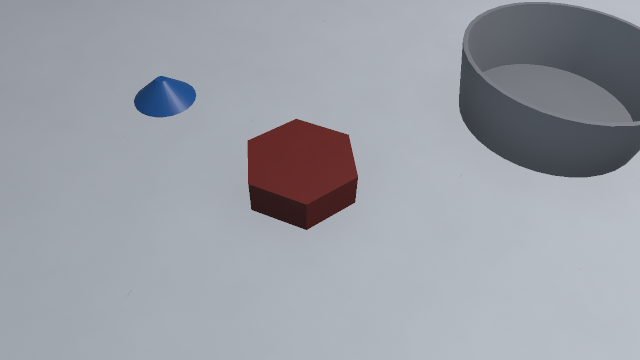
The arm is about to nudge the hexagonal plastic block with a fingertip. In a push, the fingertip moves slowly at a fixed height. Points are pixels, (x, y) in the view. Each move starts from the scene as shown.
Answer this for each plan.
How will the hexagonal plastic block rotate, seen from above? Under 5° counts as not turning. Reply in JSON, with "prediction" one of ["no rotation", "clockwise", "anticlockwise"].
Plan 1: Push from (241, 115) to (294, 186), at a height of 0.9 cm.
{"prediction": "anticlockwise"}
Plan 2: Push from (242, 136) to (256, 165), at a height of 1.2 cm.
{"prediction": "anticlockwise"}
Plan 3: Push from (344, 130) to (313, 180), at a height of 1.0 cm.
{"prediction": "clockwise"}
